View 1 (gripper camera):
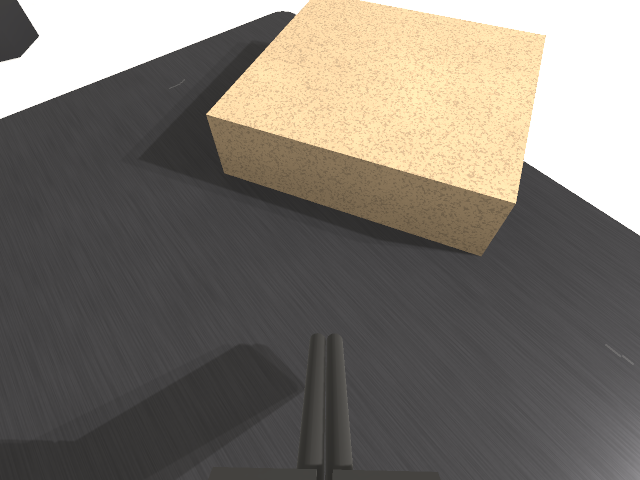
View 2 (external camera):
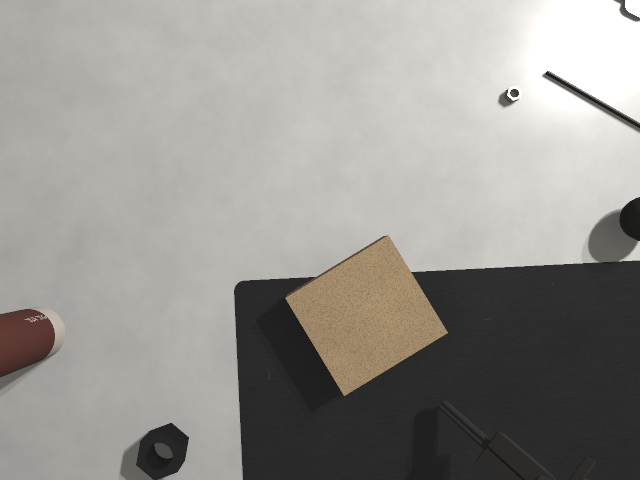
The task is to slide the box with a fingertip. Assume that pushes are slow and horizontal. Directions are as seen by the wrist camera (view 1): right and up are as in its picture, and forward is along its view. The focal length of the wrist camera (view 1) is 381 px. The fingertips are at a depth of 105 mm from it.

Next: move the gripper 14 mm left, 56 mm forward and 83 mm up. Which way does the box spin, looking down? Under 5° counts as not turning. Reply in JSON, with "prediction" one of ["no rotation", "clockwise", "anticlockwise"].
{"prediction": "clockwise"}

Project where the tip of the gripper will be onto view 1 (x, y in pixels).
[290, 122]

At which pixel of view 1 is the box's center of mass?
[386, 103]

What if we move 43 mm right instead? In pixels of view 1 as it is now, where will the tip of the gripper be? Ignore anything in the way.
[483, 360]
